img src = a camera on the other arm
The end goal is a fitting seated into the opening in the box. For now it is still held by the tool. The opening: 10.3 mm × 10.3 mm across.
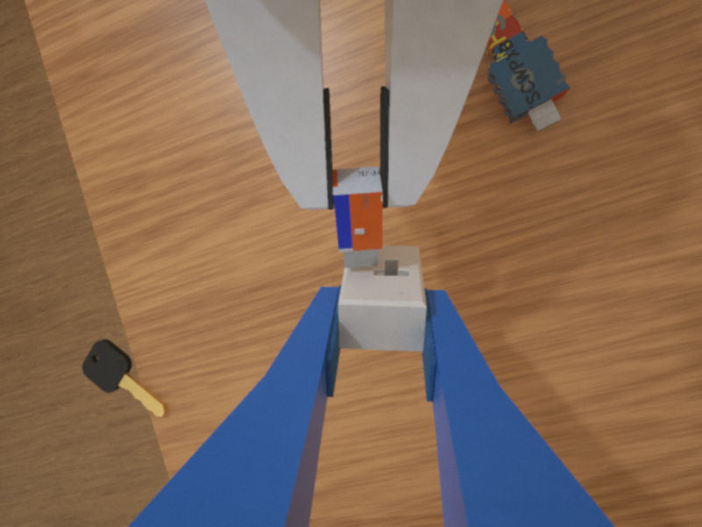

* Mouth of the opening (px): x=391, y=266
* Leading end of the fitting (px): x=360, y=255
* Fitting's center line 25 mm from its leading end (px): x=357, y=189
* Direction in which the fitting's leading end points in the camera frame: [0.05, 0.68, 0.73]
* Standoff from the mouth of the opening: 3.4 mm
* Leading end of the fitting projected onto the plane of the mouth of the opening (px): x=360, y=265
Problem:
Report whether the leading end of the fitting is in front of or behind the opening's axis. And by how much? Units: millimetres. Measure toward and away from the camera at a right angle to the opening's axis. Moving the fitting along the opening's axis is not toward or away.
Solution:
Behind, 0.3 mm
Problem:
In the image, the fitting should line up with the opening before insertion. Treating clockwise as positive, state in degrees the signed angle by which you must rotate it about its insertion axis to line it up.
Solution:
+6°
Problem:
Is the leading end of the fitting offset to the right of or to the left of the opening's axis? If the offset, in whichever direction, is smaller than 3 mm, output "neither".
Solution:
Left
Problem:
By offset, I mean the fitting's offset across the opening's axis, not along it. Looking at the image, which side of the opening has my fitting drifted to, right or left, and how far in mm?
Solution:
Left, 9.5 mm
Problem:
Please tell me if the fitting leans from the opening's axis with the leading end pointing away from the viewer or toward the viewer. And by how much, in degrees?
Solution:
Away, 19 deg
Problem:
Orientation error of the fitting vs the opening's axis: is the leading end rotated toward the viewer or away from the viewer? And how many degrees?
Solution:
Away, 19 deg
